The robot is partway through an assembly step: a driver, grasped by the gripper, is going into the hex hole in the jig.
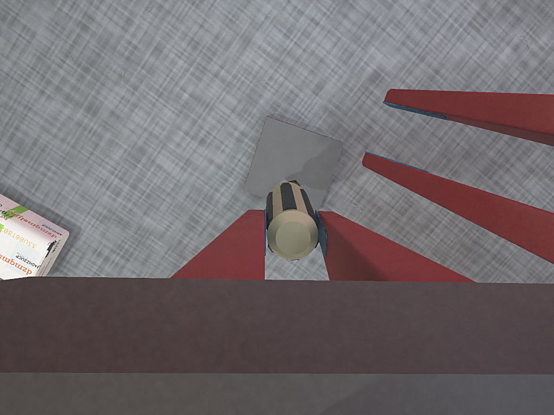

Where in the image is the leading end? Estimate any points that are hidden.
(284, 186)

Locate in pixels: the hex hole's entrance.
(293, 186)

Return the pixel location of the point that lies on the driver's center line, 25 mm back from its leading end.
(286, 195)

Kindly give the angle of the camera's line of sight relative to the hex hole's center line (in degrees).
12

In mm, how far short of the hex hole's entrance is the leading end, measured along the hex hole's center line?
Can't tell exactly when looking along the axis: roughly 0 to 16 mm. A side view would help.

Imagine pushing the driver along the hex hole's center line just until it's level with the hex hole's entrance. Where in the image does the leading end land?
(283, 183)

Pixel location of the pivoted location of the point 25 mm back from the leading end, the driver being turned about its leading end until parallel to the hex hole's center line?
(286, 196)

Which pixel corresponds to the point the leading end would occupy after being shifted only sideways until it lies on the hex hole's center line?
(294, 189)

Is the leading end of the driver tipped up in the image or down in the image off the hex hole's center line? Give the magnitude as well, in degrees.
0°

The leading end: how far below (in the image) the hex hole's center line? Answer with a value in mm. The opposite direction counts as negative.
-2.0

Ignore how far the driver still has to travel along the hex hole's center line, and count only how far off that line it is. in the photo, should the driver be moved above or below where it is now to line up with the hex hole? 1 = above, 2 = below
2

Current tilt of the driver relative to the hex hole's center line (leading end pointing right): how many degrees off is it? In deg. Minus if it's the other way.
1

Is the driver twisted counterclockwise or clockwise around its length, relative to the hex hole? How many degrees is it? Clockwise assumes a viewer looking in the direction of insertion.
17° counterclockwise
